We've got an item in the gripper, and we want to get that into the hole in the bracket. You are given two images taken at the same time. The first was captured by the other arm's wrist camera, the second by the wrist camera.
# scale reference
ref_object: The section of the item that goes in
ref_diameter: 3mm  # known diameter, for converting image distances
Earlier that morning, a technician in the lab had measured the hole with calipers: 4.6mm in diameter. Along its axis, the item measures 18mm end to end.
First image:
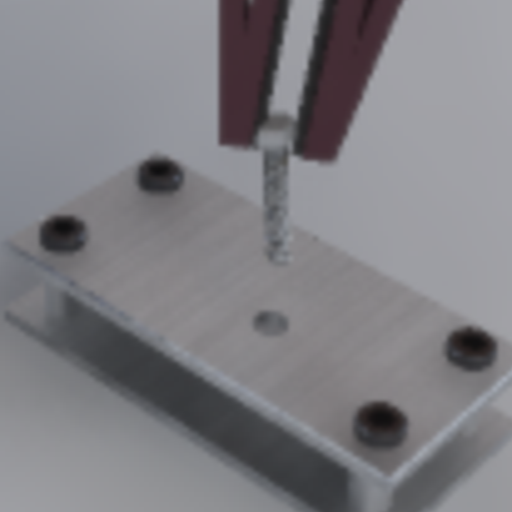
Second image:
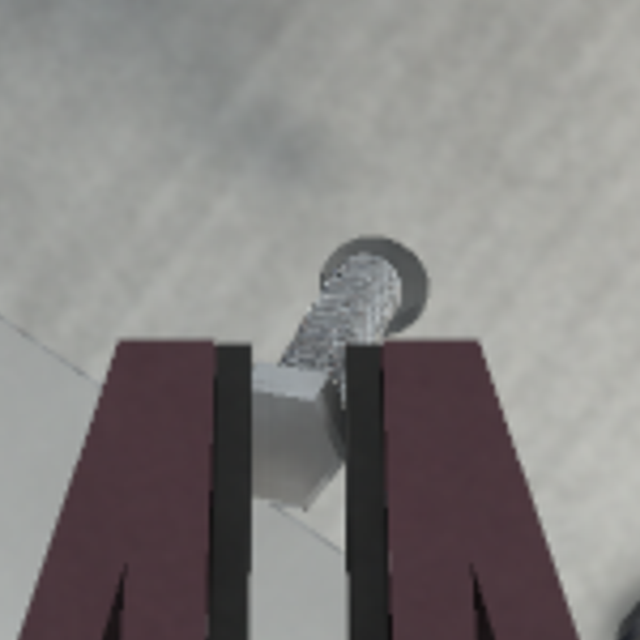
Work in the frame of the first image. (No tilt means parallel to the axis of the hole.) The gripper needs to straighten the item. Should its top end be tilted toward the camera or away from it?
toward
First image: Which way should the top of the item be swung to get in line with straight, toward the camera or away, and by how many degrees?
Toward the camera, 6°
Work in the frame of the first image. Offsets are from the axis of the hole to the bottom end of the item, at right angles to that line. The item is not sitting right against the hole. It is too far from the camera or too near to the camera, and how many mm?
Too far from the camera, by 3.3 mm.
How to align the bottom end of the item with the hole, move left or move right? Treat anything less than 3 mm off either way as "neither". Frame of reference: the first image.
neither
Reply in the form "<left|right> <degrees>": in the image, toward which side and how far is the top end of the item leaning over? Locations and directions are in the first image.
left 6
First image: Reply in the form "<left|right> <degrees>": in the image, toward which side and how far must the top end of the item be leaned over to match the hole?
right 6
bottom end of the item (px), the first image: (278, 259)
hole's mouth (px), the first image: (270, 323)
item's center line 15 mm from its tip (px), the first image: (274, 144)
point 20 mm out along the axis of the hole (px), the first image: (283, 184)
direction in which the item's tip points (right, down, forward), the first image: [0.06, 0.84, 0.54]
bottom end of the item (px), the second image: (366, 288)
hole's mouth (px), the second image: (374, 286)
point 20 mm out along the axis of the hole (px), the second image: (334, 514)
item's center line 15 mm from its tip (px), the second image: (291, 419)
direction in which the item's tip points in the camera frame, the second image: [0.20, -0.16, 0.97]
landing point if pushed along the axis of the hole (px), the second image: (379, 214)
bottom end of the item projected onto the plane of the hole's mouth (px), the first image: (273, 306)
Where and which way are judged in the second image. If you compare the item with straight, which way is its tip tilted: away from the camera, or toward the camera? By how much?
Away from the camera, 5 degrees
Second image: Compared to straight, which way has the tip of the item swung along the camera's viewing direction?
Away from the camera
